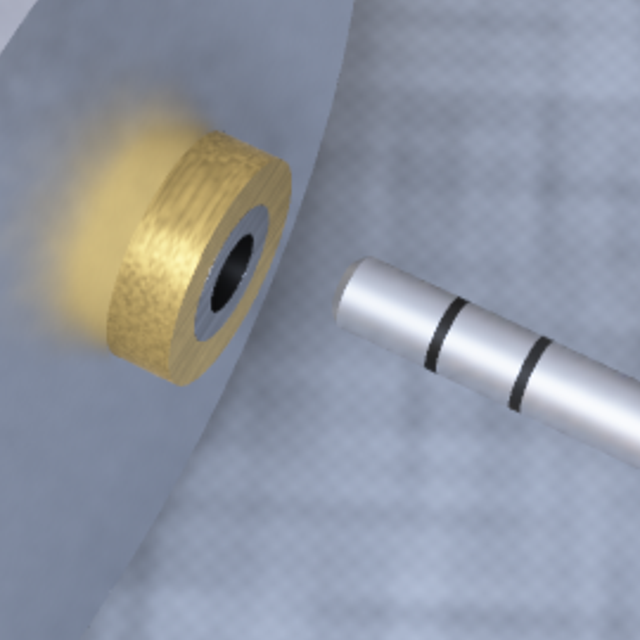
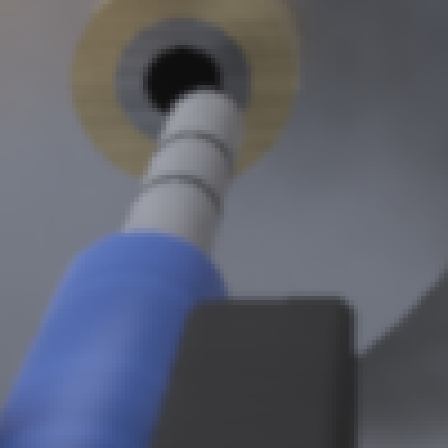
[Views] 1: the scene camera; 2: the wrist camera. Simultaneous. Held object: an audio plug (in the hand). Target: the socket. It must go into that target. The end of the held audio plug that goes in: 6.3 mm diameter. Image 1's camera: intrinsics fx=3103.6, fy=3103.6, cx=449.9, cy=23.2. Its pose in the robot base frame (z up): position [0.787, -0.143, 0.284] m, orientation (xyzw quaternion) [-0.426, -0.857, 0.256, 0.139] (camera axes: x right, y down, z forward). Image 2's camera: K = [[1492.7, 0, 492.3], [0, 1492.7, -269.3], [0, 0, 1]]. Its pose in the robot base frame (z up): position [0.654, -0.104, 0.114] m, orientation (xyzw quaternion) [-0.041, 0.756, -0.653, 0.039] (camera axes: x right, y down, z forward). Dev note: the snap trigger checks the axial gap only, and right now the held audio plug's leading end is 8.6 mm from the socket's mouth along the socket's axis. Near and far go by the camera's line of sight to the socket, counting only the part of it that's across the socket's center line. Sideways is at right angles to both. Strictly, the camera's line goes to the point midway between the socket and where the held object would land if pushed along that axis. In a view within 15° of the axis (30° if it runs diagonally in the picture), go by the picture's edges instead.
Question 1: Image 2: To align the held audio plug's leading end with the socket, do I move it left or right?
left
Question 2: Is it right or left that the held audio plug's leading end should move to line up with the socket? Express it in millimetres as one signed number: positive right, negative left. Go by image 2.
-3.2
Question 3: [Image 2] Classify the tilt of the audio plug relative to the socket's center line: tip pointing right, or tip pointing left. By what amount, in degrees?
0°
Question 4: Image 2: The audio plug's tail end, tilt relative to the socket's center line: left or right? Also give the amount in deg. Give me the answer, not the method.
0°
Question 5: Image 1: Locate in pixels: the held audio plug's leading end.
(344, 286)
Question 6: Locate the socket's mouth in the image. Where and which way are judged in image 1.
(231, 272)
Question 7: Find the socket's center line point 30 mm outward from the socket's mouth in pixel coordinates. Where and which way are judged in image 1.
(563, 430)
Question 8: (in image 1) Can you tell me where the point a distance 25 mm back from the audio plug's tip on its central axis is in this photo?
(622, 417)
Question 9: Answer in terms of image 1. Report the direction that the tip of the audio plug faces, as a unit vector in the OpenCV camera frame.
[-0.89, -0.39, 0.24]
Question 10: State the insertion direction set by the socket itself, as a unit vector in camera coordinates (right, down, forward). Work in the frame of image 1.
[-0.89, -0.39, 0.24]
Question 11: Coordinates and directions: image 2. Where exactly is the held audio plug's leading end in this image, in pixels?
(208, 123)
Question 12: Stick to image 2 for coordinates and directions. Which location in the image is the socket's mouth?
(183, 82)
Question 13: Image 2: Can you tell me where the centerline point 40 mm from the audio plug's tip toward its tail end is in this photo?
(112, 404)
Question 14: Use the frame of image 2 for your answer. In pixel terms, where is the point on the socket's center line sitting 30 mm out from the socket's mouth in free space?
(117, 244)
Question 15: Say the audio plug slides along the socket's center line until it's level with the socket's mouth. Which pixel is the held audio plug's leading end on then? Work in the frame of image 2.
(221, 85)
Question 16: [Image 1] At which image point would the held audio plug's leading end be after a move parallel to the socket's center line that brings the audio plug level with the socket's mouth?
(252, 243)
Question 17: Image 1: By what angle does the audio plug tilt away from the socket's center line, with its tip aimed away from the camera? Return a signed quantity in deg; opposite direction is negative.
0
